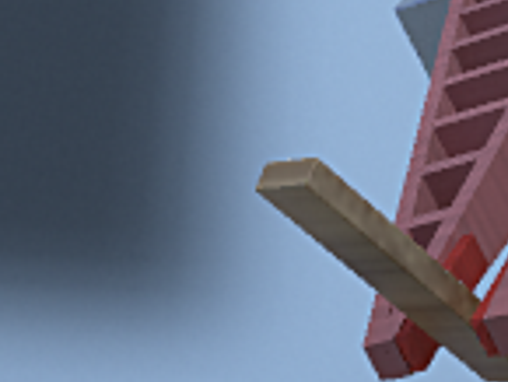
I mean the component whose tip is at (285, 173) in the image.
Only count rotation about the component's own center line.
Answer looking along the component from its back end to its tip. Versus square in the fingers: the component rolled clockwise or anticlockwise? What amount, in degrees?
Anticlockwise, 12°

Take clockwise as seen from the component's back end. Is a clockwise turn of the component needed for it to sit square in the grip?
Yes

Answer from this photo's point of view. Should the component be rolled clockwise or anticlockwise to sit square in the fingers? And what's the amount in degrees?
Anticlockwise, 12°

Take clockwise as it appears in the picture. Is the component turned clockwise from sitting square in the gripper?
Yes
